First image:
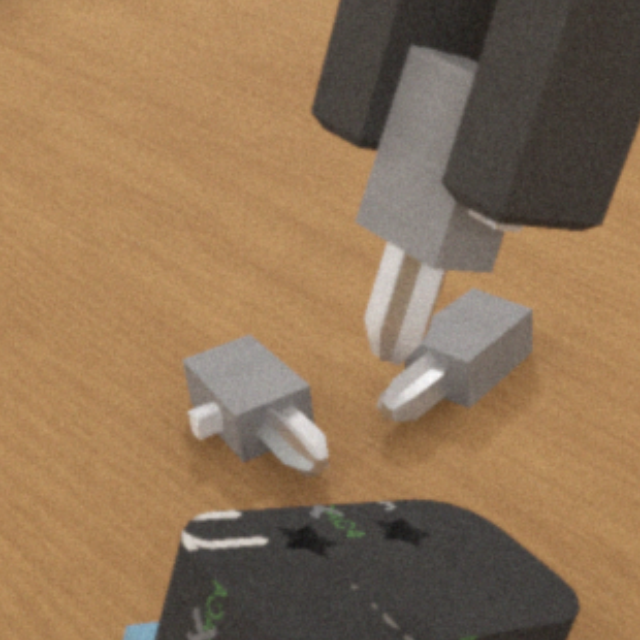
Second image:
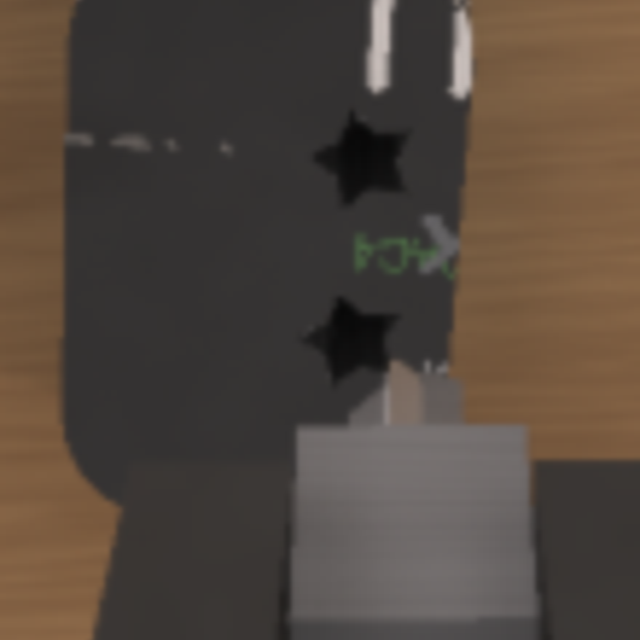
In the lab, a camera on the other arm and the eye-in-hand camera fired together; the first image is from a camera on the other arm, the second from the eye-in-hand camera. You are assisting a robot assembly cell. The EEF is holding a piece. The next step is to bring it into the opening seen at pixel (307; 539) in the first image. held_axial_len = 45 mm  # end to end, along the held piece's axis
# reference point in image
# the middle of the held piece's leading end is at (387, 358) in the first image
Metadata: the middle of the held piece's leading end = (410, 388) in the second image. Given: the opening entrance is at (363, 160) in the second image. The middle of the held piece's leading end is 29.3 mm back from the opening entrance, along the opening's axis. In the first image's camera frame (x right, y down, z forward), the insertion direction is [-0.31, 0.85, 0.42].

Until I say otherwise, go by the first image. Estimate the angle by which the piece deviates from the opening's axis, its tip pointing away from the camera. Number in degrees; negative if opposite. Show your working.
If it were straight, the piece would be seen about 72° from end-on
It's seen about 72° from end-on
Its back end leans 72 - 72 = 0°
Answer: 0
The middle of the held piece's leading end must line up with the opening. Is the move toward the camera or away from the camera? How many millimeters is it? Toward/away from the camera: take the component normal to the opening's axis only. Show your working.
The first image: tip at (387, 358), opening at (307, 539)
The second image: tip at (410, 388), opening at (363, 160)
Let g be the gap along the axis, d the offset away from the first image's camera, and s the offset to the right in the first image
s ≈ 3.5 mm
In the first image it looks 30.7 mm out along the axis: 0.89 g + 0.45 d = 30.7
In the second image it looks 4.9 mm across the axis (right is positive): 0.72 d - 0.69 s = 4.9
Solving: g = 29.4 mm, d = 10.2 mm
Answer: toward, 10.2 mm
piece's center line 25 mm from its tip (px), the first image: (437, 203)
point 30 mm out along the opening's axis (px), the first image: (361, 367)
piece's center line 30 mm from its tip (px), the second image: (413, 575)
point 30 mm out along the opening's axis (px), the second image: (359, 292)
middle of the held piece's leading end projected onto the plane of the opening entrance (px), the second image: (409, 249)
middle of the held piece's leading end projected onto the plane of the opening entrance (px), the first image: (336, 519)
